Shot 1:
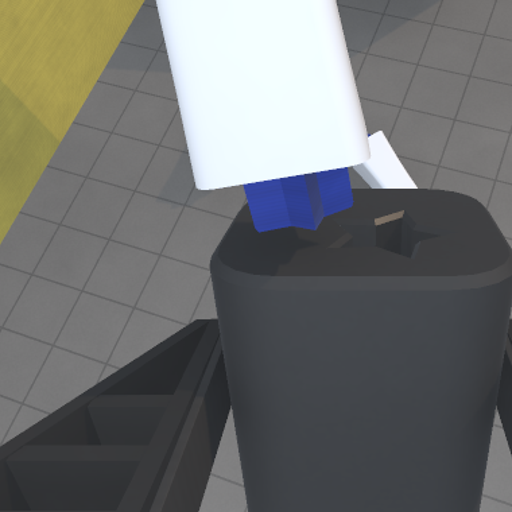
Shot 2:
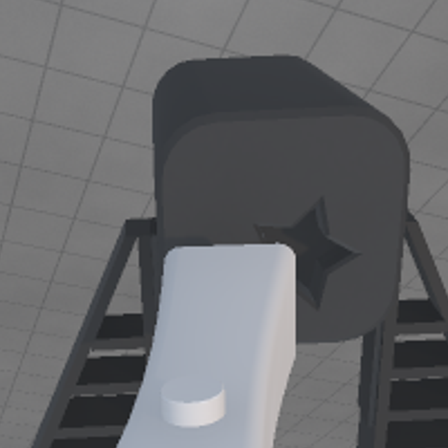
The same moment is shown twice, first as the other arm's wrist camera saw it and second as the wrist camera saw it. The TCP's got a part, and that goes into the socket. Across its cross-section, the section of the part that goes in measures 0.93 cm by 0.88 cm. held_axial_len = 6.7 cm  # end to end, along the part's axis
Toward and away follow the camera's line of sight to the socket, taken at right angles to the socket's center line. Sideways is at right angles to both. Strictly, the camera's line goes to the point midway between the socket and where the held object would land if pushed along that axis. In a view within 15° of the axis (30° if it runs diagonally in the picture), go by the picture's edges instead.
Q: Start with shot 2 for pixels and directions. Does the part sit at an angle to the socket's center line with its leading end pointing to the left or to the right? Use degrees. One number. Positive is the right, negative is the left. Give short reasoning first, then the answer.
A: Leading end at (235,290)
30 mm back along its center line: (210,411)
If it were straight, that would be at (263,402)
The difference has a component of 53.3 px to the left
At about 11.54 px/mm, that's 53.3 / 11.54 = 4.6 mm
Its tail end leans asin(4.6 / 30) = 9° that way, so its leading end points to the right
So: 9
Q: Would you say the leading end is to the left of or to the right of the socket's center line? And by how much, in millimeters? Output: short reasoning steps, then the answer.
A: Leading end at (235,290), socket at (301,256)
Gap along the axis ≈ 2.7 mm
Pushed straight in, it lands at (233,283)
Its miss has a component of 73.8 px to the left
Scale that way ≈ 8.74 px/mm
Offset = 73.8 / 8.74 = 8.4 mm
So: left, 8.4 mm
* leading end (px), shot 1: (302,214)
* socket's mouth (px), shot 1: (386,232)
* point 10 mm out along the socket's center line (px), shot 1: (389,126)
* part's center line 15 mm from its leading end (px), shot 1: (261,33)
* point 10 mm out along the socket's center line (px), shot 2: (315,283)
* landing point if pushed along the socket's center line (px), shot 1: (304,242)
